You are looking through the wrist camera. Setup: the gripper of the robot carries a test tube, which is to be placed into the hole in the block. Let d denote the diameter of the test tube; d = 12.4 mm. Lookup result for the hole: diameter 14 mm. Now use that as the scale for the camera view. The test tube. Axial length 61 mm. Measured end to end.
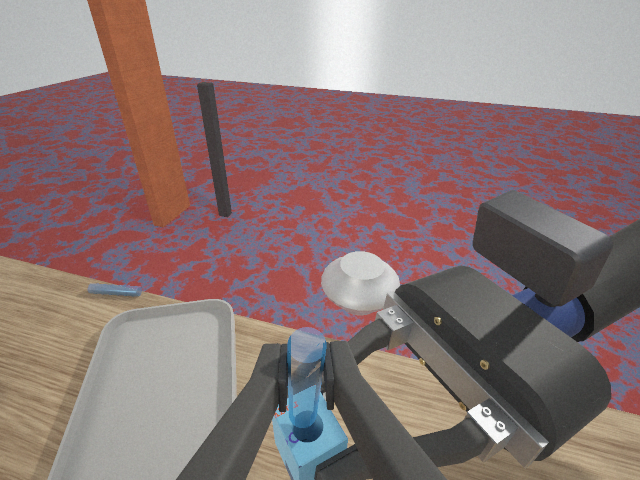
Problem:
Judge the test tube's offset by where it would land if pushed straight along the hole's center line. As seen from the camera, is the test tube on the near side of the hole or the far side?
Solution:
far

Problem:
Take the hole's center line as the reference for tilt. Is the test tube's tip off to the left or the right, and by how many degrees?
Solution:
The left, 2.1°

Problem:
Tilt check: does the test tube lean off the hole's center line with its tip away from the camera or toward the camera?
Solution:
Away

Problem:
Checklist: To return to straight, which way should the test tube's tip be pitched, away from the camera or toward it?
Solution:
The tip should be pitched 9.5° toward the camera.

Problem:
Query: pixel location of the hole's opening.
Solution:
(307, 426)

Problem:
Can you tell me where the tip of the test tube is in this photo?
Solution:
(302, 413)

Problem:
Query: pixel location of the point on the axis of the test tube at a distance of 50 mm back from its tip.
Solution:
(306, 360)

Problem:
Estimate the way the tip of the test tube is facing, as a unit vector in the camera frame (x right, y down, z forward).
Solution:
[-0.06, 0.71, 0.70]

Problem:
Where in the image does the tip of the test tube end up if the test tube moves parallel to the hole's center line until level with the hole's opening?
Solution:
(303, 420)

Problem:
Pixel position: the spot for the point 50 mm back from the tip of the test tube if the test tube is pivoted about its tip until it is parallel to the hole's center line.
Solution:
(300, 339)

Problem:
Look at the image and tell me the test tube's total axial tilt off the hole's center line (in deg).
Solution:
9.8°
